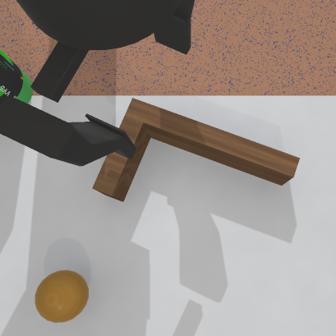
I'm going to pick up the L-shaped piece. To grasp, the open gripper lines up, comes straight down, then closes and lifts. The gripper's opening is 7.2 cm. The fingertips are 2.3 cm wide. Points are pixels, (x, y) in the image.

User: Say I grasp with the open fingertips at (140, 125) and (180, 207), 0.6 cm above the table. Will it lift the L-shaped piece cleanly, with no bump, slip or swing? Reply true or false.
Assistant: false
